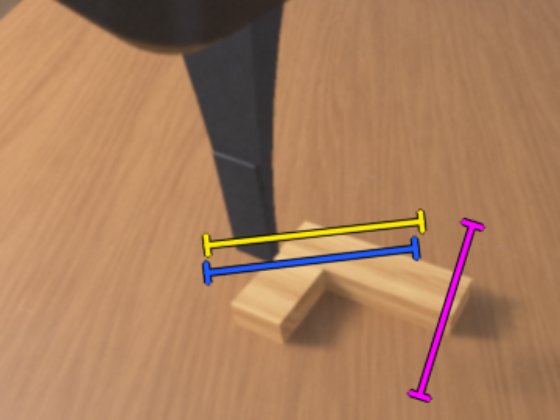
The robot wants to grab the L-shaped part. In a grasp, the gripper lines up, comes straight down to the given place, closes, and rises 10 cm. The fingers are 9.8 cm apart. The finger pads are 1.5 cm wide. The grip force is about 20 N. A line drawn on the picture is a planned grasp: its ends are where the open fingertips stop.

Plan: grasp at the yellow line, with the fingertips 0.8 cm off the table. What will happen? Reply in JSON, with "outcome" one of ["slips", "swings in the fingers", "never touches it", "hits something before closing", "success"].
{"outcome": "slips"}
